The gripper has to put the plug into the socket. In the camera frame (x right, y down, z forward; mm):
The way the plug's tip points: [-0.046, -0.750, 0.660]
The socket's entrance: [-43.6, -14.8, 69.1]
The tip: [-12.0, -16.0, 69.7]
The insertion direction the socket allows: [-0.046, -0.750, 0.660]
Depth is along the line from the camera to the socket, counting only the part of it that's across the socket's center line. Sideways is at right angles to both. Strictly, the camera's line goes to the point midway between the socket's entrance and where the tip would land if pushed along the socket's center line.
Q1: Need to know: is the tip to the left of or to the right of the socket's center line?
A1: Right
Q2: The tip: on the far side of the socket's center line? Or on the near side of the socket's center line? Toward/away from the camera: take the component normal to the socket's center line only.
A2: Near side
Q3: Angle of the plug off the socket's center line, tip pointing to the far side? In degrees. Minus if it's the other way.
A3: 0
